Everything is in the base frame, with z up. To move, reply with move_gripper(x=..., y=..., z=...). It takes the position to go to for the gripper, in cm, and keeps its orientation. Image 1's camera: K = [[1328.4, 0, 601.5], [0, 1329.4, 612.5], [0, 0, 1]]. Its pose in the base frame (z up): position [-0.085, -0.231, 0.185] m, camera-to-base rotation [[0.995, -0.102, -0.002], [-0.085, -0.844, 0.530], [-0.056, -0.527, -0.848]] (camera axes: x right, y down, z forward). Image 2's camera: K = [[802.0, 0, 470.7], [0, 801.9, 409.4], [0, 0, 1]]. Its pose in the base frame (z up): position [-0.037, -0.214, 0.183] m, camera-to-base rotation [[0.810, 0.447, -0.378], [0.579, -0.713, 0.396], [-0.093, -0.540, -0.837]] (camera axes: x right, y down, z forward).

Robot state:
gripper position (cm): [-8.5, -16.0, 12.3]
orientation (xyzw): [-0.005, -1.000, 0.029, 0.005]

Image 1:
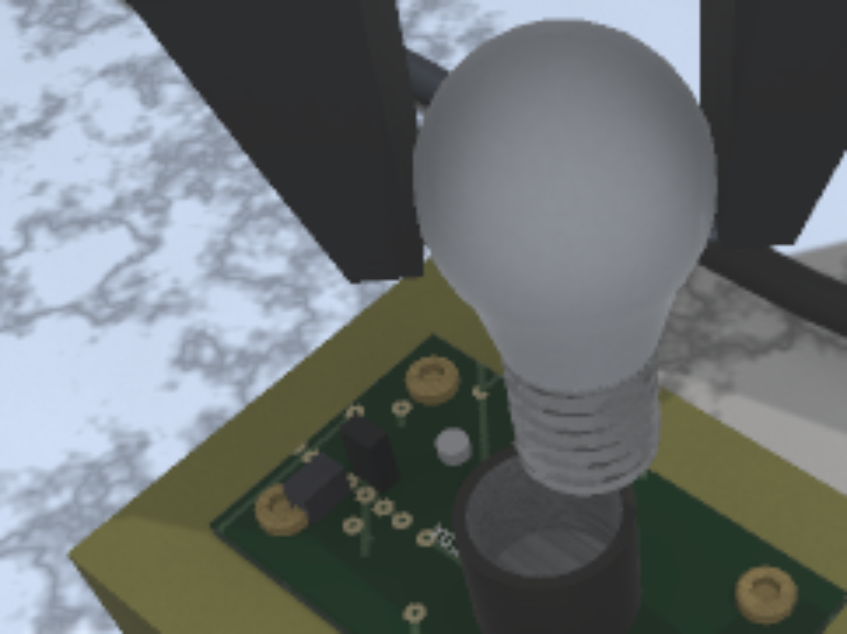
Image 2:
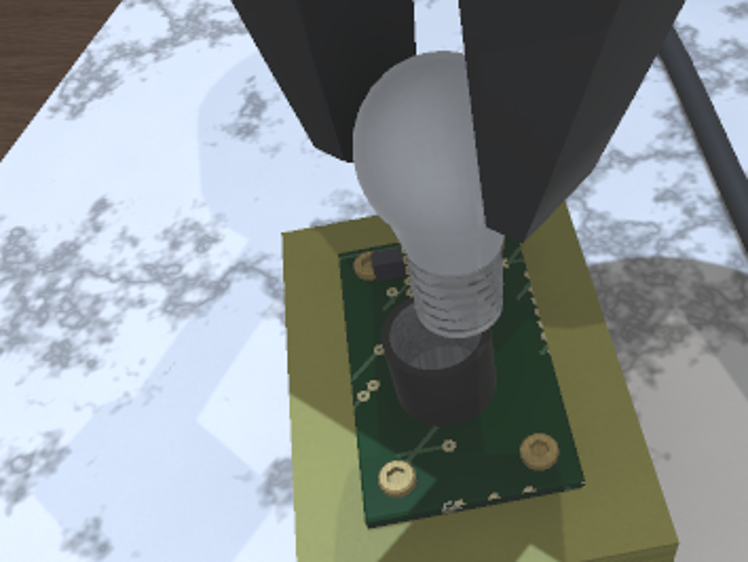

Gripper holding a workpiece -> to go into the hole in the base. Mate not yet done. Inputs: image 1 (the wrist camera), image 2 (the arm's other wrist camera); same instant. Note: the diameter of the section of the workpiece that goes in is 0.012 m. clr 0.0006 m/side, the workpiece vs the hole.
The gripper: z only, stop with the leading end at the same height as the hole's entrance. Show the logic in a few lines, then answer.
Now at [-8.5, -16.0, 12.3]
Move by [0.0, 0.0, -0.7]
x: -8.5 + 0.0 = -8.5
y: -16.0 + 0.0 = -16.0
z: 12.3 - 0.7 = 11.6
So: move_gripper(x=-8.5, y=-16.0, z=11.6)
